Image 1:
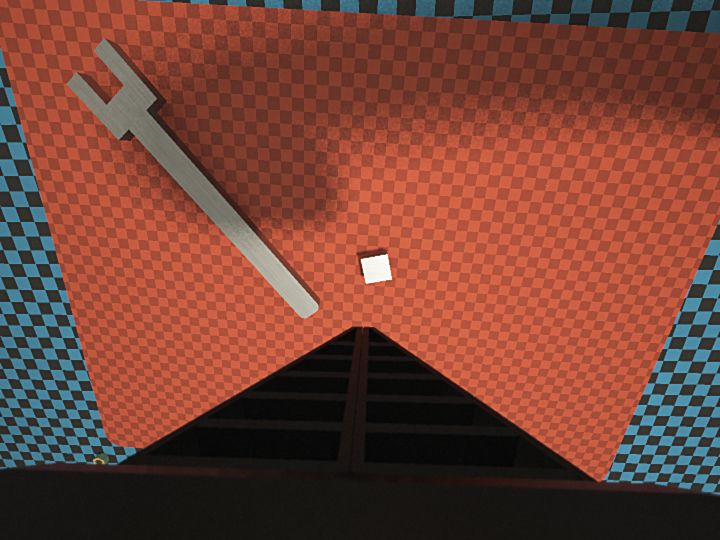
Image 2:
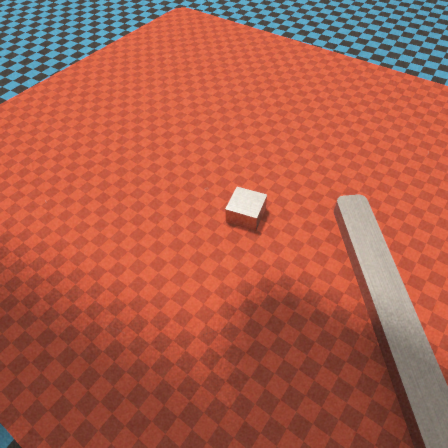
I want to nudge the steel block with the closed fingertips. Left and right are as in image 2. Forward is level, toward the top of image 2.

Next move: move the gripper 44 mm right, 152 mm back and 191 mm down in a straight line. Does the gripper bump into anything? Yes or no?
Yes
